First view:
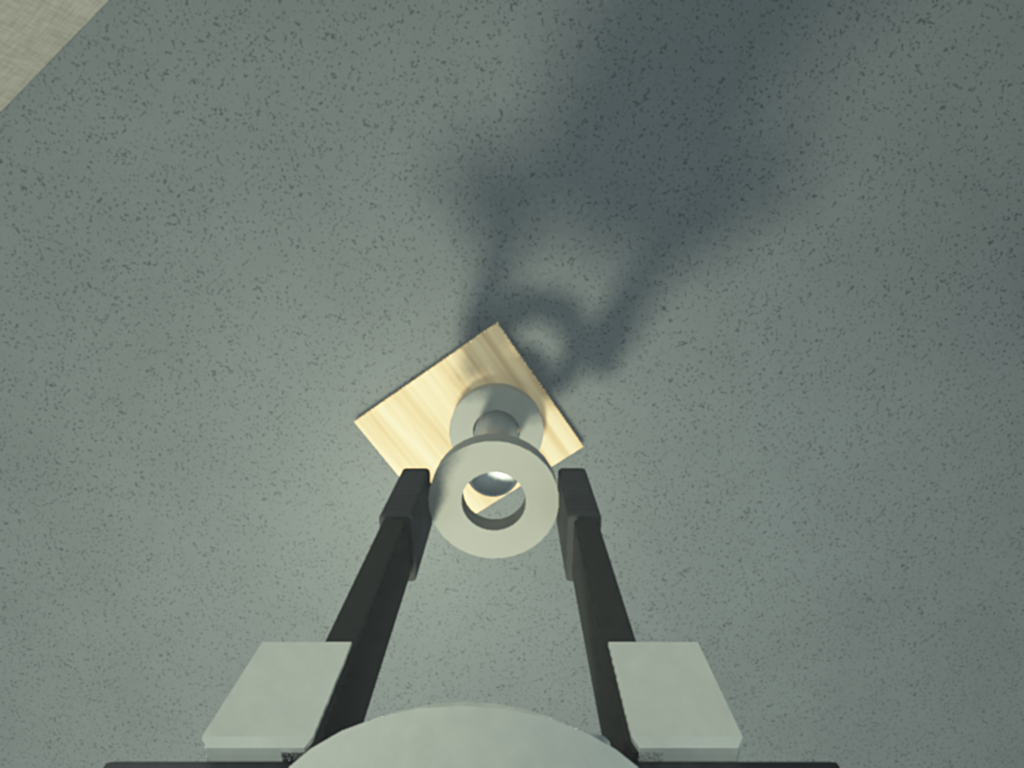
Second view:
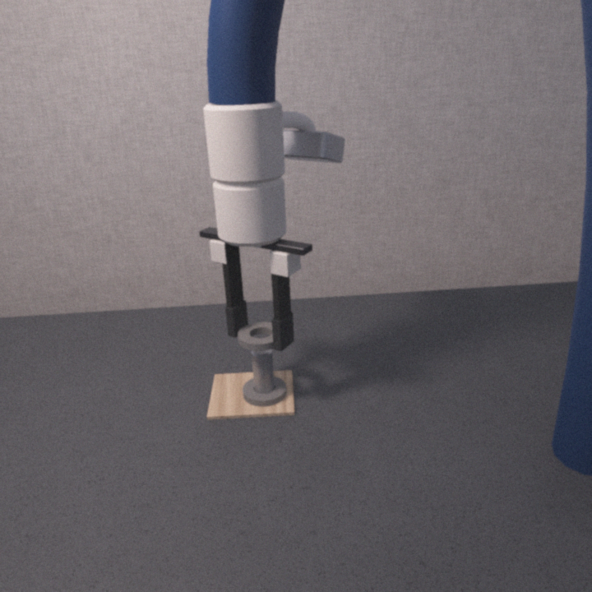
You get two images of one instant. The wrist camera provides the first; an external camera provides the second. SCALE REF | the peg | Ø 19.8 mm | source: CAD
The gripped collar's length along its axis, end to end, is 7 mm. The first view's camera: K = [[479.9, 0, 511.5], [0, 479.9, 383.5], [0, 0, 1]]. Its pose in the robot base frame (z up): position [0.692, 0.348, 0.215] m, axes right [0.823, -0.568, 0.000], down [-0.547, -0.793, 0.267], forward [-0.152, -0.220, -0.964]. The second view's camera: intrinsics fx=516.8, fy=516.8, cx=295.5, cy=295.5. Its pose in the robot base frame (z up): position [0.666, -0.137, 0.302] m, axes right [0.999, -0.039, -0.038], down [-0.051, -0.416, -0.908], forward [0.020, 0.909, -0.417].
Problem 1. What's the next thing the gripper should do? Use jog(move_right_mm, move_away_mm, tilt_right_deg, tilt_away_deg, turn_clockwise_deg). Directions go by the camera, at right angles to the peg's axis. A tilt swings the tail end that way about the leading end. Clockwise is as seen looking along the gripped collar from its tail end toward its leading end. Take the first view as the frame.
jog(-1.1, -0.3, 0, 0, 0)
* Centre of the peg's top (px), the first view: (492,475)
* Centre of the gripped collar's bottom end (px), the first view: (494,491)
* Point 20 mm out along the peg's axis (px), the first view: (490,502)
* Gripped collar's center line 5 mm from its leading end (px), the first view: (493,498)
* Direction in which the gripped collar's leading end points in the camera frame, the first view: [0.00, -0.27, 0.96]
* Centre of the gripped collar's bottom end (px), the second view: (261,339)
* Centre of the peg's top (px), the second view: (261,349)
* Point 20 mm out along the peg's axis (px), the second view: (260,331)
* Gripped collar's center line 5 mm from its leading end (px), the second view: (261,334)
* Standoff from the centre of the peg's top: 11.8 mm
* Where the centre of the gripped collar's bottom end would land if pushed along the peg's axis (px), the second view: (262,350)
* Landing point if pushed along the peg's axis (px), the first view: (495,476)
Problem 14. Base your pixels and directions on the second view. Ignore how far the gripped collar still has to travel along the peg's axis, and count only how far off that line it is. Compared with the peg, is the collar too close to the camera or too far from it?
Too close
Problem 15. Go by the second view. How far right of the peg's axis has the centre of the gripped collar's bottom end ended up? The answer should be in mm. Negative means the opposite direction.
+0.6
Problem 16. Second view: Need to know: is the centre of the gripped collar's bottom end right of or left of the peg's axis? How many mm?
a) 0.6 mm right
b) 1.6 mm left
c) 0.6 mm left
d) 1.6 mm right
a
